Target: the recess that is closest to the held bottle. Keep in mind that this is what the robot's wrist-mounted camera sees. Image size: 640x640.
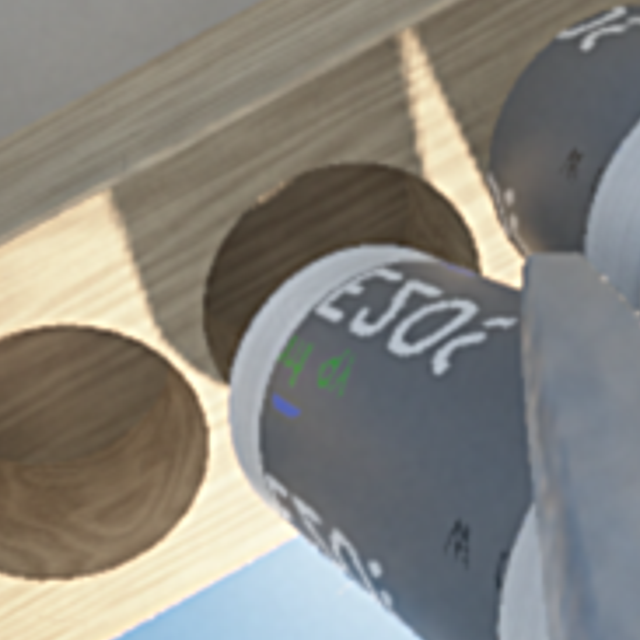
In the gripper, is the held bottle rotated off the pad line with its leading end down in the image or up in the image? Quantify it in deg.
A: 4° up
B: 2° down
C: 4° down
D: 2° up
B

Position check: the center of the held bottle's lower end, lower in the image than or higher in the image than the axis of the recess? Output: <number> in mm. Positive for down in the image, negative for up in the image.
7.6

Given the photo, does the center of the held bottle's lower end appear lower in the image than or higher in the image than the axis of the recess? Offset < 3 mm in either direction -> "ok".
Lower

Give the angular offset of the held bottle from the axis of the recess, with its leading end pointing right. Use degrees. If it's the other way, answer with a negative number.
-11

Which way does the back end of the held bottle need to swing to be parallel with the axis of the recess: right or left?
Left

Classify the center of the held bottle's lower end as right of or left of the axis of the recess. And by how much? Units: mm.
Left, 1.8 mm

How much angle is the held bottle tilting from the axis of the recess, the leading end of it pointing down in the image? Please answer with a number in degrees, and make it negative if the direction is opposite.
9

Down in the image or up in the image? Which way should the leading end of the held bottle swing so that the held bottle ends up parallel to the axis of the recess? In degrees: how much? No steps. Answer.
Up, 9°

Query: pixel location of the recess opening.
(346, 303)

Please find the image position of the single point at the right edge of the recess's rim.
(482, 285)

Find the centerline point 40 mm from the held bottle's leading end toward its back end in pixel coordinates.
(519, 482)

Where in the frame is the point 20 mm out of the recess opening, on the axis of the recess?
(387, 361)

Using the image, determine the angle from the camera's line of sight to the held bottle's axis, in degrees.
32°

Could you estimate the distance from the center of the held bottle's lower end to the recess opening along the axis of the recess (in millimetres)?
13.2 mm

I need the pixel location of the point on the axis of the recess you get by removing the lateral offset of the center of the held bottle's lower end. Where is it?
(372, 340)

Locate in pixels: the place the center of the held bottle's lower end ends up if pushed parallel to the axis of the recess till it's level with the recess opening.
(336, 350)

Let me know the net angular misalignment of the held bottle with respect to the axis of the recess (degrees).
14°
